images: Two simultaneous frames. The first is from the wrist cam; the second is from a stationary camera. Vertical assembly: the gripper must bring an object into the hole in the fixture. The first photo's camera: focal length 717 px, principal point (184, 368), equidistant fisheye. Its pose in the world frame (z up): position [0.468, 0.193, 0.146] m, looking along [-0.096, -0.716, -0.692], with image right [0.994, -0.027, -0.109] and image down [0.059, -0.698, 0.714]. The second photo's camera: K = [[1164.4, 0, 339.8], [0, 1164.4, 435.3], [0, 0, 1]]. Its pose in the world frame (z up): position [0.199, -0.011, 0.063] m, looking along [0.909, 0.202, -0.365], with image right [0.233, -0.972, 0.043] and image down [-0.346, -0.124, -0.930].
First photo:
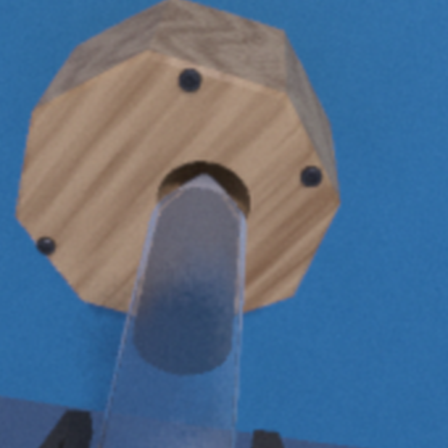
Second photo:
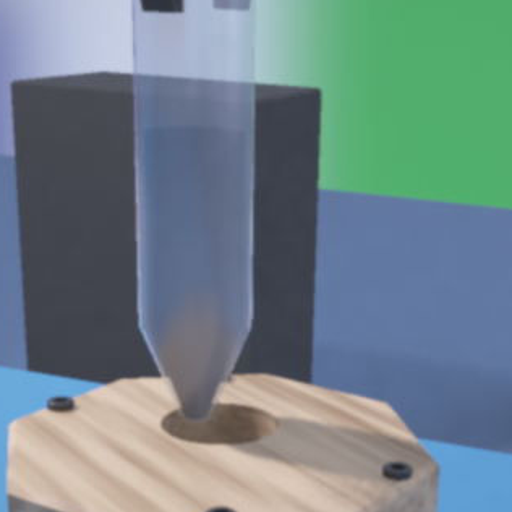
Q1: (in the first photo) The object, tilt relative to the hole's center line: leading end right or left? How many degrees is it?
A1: Left, 1 degree

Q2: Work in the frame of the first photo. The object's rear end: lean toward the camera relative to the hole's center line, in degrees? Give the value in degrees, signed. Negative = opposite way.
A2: 1

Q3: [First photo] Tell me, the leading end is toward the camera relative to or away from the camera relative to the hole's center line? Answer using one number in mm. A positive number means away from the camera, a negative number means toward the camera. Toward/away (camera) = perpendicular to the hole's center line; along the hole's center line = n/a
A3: -6.3

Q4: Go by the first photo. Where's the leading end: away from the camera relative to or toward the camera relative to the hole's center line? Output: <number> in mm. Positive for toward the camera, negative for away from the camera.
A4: 6.3

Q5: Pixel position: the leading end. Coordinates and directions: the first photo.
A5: (204, 184)

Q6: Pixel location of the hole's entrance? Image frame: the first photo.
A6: (203, 201)

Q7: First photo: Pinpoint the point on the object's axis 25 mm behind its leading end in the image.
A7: (197, 231)

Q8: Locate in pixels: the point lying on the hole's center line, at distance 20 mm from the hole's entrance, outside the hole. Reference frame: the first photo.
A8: (197, 239)

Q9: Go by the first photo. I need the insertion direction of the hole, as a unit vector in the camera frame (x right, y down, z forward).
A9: [0.11, -0.71, 0.69]

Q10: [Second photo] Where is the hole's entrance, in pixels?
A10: (219, 423)

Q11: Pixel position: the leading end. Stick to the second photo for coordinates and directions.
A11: (195, 418)

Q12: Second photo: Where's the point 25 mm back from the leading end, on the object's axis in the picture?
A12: (195, 319)

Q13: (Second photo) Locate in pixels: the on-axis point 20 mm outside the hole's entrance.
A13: (220, 344)

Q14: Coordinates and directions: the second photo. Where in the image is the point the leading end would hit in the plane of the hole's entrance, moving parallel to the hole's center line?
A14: (195, 419)

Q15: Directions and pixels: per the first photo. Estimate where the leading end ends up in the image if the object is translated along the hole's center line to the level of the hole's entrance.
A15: (204, 184)
